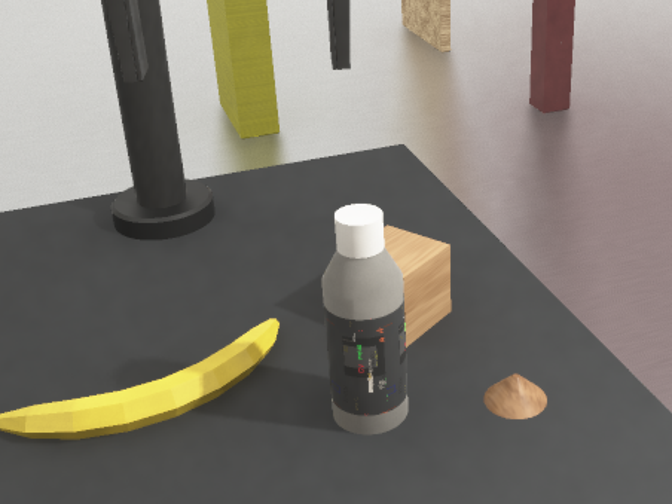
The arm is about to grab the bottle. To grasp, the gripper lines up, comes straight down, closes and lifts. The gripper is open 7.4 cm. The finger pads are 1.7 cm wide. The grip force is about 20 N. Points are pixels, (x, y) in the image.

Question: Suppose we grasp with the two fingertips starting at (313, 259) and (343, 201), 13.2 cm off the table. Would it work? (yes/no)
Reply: no
